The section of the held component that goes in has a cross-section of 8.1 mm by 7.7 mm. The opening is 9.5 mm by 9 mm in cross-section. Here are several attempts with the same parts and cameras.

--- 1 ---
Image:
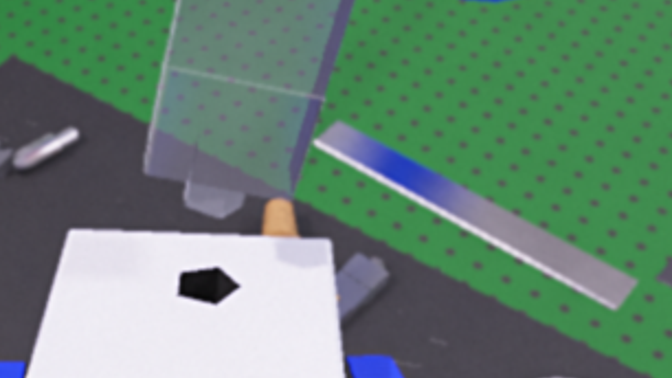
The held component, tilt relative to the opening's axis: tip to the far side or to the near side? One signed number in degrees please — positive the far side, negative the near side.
0
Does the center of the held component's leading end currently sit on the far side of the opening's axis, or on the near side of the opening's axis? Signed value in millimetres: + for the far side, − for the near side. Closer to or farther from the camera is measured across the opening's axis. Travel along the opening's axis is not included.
+4
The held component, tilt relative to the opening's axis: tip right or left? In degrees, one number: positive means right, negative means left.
-11
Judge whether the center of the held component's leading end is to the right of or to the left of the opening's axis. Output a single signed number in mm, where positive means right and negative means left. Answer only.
0
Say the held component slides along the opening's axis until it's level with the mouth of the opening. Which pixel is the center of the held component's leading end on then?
(208, 269)

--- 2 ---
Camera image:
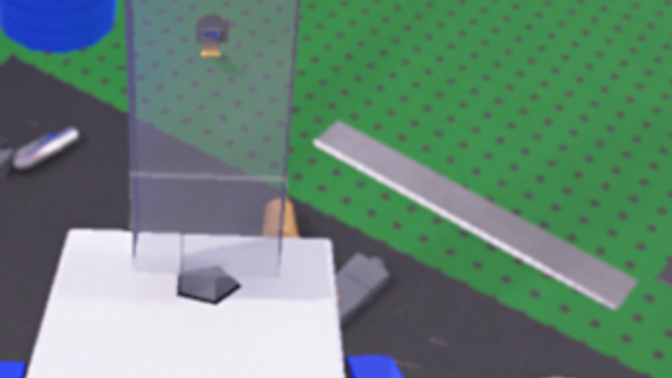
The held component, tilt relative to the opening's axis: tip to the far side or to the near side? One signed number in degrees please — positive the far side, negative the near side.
0
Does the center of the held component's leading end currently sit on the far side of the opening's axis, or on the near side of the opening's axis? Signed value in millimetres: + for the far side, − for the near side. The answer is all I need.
0
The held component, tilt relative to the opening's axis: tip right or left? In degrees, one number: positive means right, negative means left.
0
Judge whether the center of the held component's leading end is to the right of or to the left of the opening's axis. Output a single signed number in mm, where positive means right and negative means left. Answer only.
0
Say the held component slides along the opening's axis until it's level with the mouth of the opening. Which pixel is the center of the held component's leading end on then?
(206, 284)

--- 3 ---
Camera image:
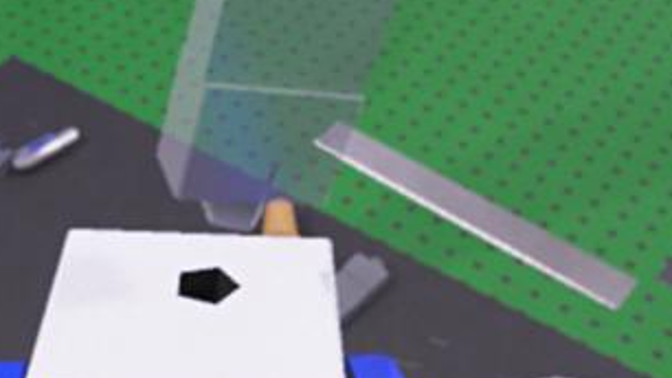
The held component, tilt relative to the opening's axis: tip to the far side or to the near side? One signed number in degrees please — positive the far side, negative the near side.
+1
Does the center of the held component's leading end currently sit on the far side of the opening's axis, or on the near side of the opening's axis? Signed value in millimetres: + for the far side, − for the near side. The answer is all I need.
-4
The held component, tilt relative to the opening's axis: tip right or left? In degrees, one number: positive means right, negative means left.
-12
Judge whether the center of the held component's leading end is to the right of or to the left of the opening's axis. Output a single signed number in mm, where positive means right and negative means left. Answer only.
+3
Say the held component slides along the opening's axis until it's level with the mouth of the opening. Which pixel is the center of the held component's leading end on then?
(226, 304)

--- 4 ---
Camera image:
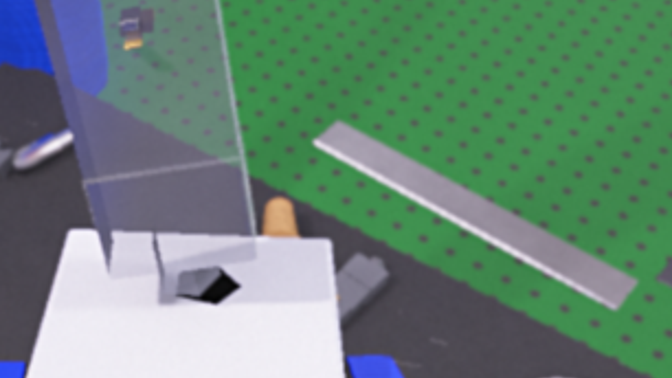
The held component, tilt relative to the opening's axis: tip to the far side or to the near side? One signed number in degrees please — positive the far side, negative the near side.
-1
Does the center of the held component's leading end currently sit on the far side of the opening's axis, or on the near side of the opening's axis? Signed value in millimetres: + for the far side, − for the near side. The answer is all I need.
-2
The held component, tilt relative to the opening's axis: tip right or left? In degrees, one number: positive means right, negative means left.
+10
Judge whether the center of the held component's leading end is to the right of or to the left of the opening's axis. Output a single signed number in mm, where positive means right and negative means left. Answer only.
-2
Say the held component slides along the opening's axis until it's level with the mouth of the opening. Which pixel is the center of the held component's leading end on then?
(189, 293)

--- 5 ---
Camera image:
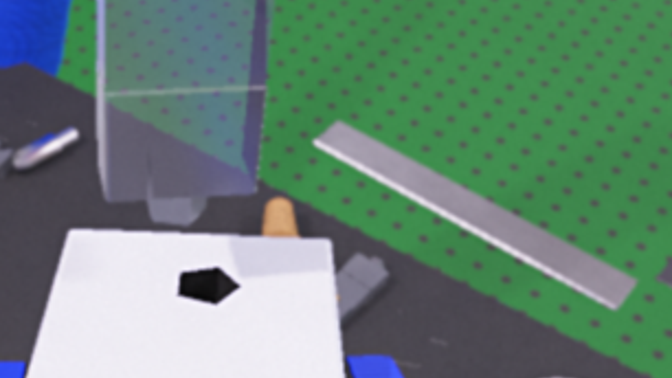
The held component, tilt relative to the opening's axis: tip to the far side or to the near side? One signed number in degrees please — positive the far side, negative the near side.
+1
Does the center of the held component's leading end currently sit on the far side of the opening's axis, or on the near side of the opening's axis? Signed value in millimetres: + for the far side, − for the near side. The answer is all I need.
+2
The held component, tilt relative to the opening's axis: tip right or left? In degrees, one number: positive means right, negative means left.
-2
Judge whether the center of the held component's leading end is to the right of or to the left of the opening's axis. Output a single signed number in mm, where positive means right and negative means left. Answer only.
-4
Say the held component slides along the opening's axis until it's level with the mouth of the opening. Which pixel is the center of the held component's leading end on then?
(174, 275)
